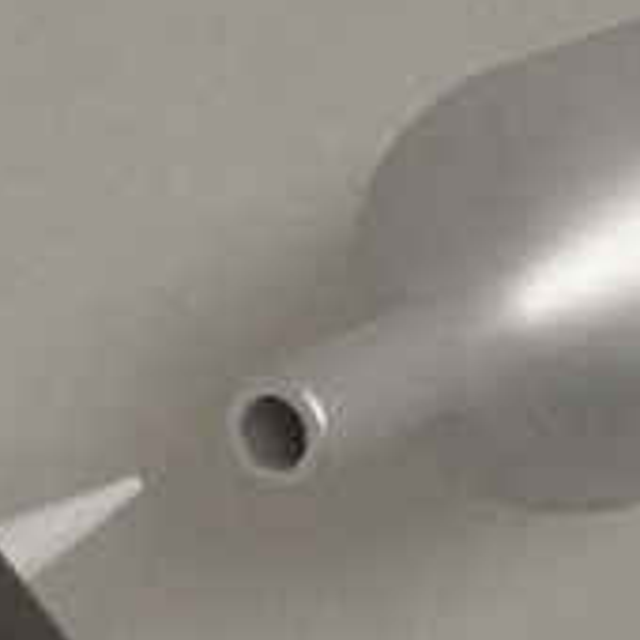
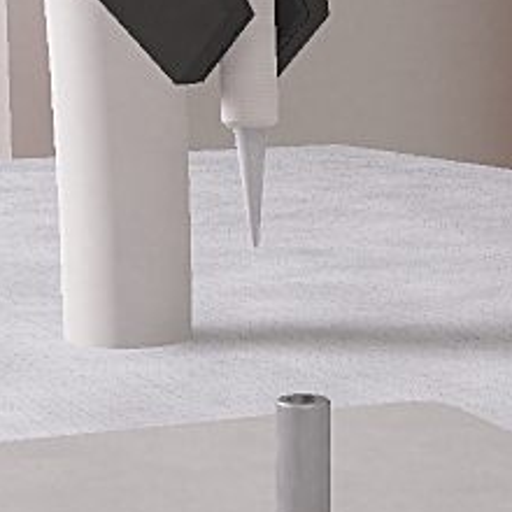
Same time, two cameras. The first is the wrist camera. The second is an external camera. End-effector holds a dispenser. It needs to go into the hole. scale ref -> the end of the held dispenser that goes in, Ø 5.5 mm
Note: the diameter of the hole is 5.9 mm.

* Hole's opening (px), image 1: (273, 433)
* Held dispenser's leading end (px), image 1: (135, 484)
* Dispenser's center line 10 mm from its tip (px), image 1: (46, 534)
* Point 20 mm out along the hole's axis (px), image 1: (112, 513)
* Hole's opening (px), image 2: (303, 399)
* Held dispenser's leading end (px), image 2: (255, 247)
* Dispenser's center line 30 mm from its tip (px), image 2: (248, 65)
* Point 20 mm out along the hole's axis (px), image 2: (303, 282)
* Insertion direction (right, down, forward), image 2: [0.00, 0.98, 0.20]
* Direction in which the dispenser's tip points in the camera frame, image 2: [0.04, 0.99, 0.15]
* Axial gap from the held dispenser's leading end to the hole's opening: 26 mm
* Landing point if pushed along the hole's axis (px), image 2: (255, 397)
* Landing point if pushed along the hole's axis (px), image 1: (347, 380)
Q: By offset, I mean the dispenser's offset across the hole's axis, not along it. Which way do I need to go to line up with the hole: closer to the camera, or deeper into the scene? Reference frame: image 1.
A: Deeper into the scene.
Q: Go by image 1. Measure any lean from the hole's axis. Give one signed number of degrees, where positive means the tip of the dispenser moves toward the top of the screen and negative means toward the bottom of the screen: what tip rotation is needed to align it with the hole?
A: -2
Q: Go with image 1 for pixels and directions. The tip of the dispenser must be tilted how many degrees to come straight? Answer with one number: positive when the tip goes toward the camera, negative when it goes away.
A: +3°
